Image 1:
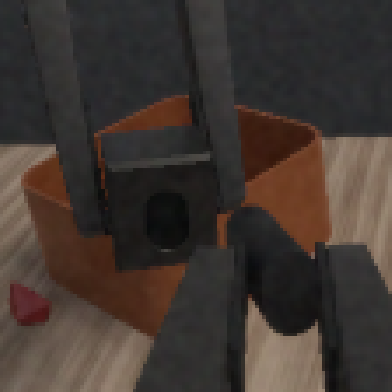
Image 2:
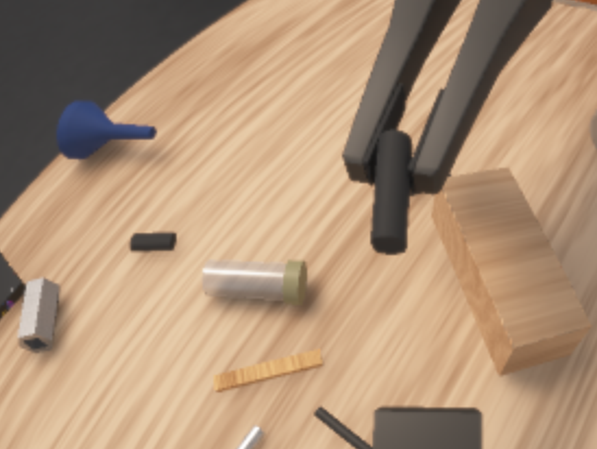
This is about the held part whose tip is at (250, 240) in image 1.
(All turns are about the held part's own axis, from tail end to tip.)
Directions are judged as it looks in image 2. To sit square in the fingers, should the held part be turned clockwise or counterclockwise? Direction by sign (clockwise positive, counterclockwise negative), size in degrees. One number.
-2
